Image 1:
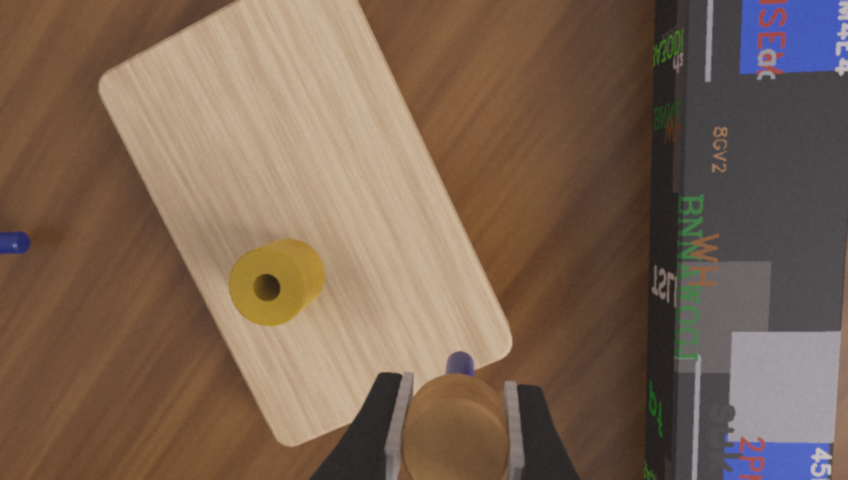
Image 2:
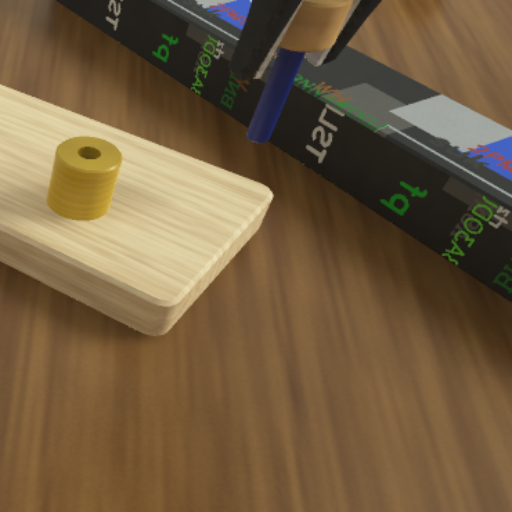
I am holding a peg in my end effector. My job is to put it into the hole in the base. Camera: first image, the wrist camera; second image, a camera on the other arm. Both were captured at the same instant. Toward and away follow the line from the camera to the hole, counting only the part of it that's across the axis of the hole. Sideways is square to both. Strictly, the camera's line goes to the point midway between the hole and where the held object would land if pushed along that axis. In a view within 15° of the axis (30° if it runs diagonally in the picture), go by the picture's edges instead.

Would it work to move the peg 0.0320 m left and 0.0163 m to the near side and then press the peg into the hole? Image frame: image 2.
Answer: Yes. It's already straight, so go ahead.
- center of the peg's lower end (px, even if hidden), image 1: (460, 363)
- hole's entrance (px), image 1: (266, 287)
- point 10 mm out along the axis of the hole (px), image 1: (244, 300)
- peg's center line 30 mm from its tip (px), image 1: (454, 448)
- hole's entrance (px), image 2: (89, 153)
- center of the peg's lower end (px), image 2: (256, 138)
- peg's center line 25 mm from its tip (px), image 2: (304, 21)
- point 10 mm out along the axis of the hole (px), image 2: (99, 110)
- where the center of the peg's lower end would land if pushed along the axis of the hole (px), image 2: (254, 145)
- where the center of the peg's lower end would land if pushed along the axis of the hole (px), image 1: (460, 360)
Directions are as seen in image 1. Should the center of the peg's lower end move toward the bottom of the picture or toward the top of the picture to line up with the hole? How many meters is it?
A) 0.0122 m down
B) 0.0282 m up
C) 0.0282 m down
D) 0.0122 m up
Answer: D
